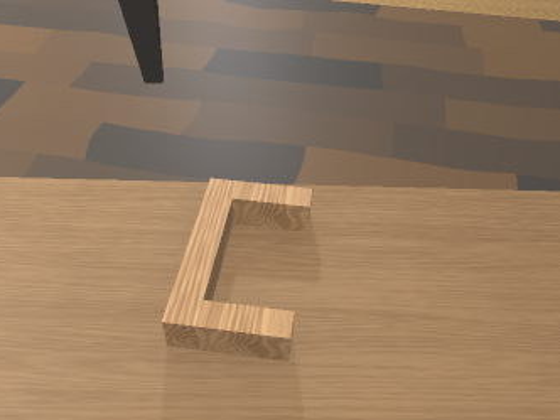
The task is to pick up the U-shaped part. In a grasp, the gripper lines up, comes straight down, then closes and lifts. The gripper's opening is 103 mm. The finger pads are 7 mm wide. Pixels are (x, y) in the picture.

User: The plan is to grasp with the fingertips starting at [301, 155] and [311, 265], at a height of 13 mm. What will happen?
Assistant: It's held firmly, and lifts cleanly.
